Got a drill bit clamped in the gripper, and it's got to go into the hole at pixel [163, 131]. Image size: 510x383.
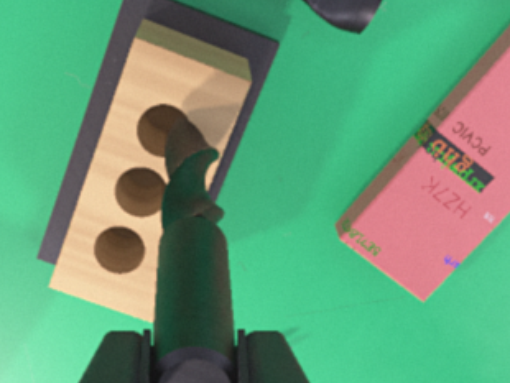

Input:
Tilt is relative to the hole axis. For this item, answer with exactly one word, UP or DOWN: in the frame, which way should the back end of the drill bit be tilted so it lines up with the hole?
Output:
UP

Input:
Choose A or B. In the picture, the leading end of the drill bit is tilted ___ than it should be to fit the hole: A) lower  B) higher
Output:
B

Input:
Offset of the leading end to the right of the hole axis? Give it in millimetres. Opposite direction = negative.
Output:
6.8

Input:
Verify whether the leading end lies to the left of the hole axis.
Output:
no

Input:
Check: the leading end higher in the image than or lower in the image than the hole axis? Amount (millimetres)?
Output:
1.7 mm lower

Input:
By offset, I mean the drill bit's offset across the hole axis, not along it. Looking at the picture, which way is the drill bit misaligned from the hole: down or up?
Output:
Down
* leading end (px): [192, 139]
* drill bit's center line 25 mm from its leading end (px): [192, 179]
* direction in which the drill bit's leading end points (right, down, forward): [-0.01, -0.49, 0.87]

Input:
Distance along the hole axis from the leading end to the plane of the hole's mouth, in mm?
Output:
Hard to tell from nearly end-on: roughly 0 to 12 mm. A look from the side would settle it.
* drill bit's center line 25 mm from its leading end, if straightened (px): [189, 170]
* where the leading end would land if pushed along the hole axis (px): [192, 137]
